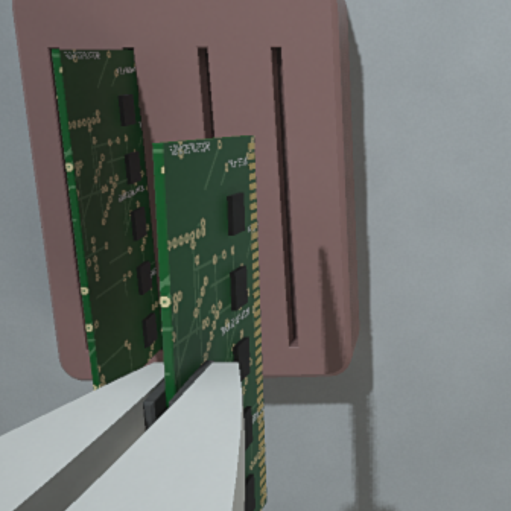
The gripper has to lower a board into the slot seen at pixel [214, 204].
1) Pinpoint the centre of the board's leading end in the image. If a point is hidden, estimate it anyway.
[257, 324]

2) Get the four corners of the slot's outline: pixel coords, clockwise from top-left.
[197, 51], [207, 51], [230, 345], [221, 345]

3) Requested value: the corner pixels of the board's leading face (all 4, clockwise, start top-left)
[247, 143], [255, 143], [267, 493], [259, 493]

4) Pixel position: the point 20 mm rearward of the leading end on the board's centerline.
[220, 356]

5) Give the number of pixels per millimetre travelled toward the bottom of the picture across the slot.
3.8

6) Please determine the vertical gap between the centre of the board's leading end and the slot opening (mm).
40.0 mm

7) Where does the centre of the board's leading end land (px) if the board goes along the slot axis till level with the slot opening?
[295, 266]

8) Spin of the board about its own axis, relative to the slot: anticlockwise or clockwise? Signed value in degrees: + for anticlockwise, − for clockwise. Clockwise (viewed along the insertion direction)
0

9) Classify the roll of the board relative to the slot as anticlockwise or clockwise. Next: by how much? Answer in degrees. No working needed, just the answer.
0 degrees

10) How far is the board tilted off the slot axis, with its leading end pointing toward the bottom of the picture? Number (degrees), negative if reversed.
5

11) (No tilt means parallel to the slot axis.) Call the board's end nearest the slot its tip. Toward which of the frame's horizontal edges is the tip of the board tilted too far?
Toward the bottom edge

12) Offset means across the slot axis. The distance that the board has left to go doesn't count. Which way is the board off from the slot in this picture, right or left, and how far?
Right, 19.9 mm

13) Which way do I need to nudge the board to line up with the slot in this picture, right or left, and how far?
Left, 19.9 mm

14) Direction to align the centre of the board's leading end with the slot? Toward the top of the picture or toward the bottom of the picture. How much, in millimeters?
Up, 16.8 mm
